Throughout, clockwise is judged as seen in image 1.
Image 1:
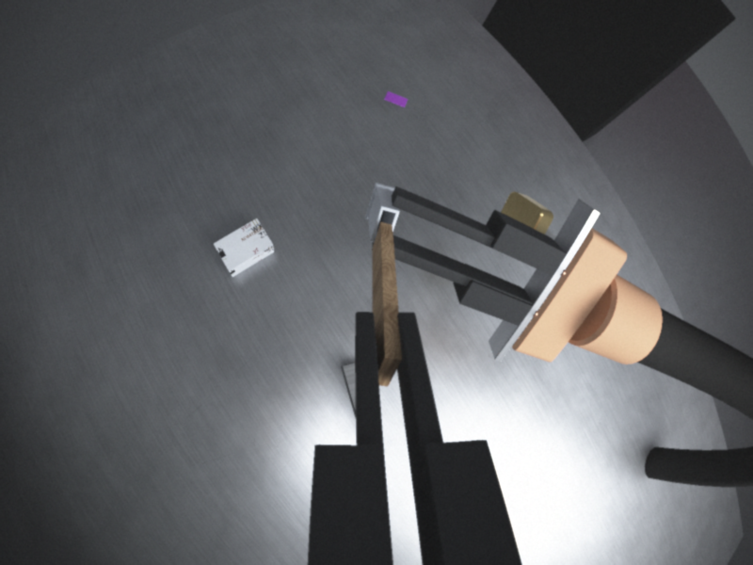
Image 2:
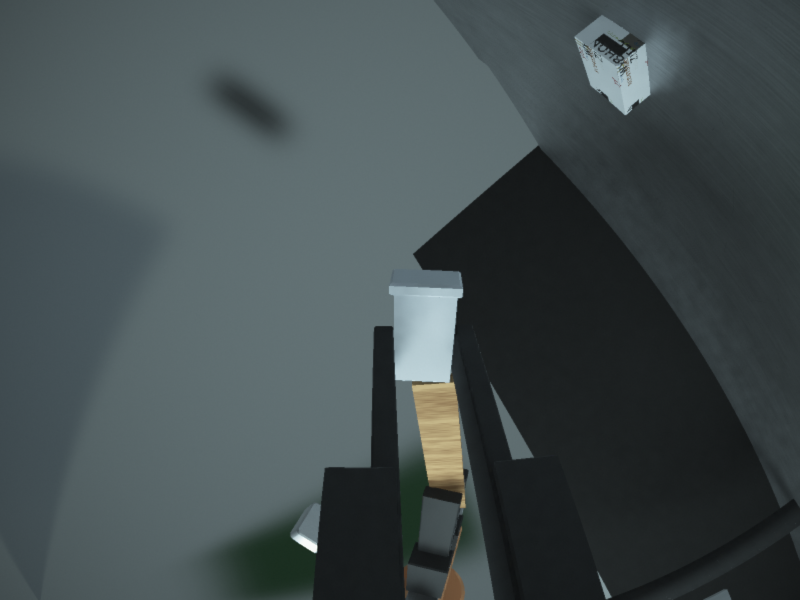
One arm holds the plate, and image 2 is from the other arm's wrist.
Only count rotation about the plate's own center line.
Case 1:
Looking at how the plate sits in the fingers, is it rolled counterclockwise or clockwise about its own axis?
clockwise
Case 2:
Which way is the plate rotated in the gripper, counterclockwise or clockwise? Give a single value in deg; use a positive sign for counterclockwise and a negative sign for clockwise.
-12
